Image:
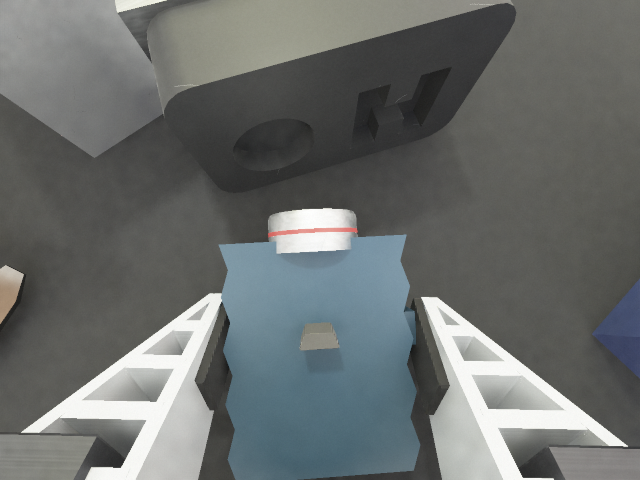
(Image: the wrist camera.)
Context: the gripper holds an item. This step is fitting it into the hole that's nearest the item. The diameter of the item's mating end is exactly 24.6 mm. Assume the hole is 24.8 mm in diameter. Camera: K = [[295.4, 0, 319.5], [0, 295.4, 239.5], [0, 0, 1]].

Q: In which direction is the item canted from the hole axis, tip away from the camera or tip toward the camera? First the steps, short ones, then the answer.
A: If it were straight, the item would be seen about 71° from end-on
It's seen about 83° from end-on
Its tail end leans 83 - 71 = 12° away from the camera, so its tip points toward the camera
=> Toward
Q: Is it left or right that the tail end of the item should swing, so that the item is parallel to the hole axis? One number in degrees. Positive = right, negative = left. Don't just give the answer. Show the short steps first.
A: Tip at (311, 214)
50 mm back along its center line: (321, 395)
If it were straight, that would be at (374, 402)
The difference has a component of 50.6 px left
At about 3.89 px/mm, that's 50.6 / 3.89 = 13.0 mm
Its tail end leans asin(13.0 / 50) = 15° that way, so its tip points right
=> 15
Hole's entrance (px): (275, 147)
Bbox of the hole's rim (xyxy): [233, 118, 314, 170]
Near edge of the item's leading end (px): (308, 209)
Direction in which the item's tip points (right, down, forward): [-0.05, -1.00, 0.04]
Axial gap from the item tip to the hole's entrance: 23.1 mm
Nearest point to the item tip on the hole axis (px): (297, 218)
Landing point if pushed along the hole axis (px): (288, 145)
